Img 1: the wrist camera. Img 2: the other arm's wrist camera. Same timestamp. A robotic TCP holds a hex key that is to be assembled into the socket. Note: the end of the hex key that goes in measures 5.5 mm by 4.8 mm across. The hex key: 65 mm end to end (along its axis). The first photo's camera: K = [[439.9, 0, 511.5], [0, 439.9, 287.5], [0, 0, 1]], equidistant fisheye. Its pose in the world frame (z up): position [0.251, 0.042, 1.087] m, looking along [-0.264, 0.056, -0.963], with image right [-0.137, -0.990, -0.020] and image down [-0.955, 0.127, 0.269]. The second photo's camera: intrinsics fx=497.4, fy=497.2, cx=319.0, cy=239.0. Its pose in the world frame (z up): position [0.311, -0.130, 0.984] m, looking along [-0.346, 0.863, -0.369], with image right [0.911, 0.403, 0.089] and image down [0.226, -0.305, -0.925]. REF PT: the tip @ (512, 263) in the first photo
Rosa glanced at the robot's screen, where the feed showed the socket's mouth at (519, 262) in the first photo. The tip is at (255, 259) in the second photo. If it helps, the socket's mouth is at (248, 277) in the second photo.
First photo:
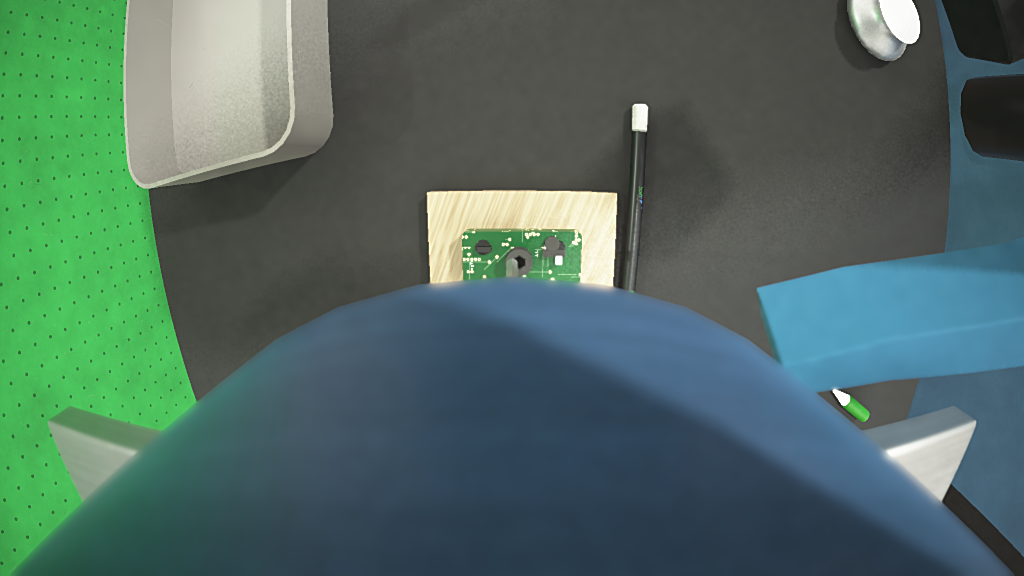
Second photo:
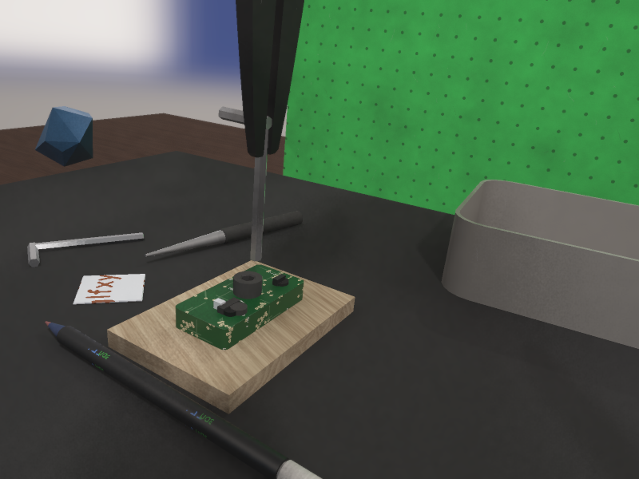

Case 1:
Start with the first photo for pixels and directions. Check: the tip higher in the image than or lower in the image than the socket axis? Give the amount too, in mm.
1.5 mm higher
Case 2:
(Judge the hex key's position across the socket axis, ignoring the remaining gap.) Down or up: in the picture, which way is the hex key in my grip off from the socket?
up
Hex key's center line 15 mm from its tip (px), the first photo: (512, 270)
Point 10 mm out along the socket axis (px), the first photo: (519, 267)
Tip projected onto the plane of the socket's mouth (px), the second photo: (255, 276)
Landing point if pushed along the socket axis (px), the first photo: (512, 259)
